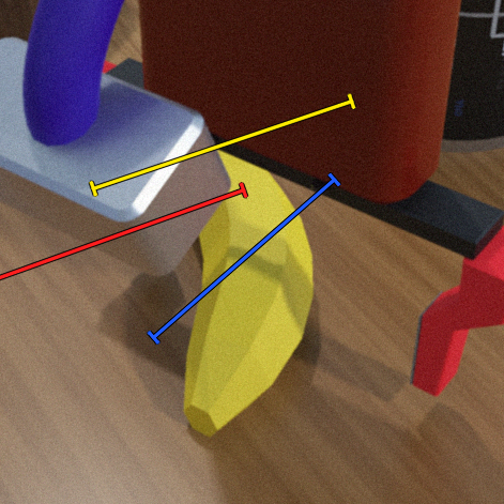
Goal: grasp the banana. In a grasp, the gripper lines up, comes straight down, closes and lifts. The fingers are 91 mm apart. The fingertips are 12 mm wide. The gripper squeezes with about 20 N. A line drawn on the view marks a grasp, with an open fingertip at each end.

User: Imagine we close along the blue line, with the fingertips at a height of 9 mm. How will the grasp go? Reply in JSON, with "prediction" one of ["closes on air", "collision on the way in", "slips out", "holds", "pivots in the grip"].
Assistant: {"prediction": "holds"}
